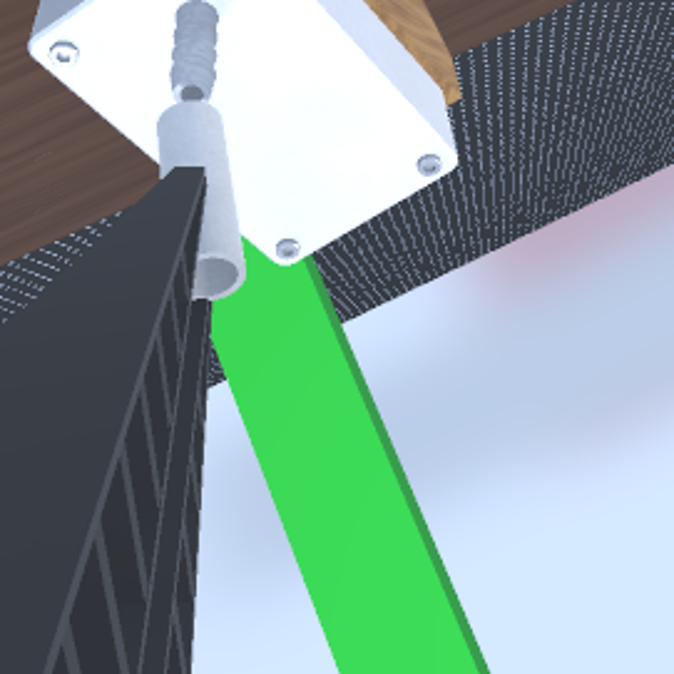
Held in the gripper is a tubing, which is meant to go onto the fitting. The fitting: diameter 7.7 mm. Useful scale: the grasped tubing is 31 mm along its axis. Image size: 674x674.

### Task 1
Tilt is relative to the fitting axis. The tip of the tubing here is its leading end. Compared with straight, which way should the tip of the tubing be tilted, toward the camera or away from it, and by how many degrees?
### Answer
Away from the camera, 3°
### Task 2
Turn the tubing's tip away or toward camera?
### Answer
away
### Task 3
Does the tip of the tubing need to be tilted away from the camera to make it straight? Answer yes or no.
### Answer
yes
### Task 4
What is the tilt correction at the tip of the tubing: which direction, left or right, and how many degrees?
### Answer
Right, 7°
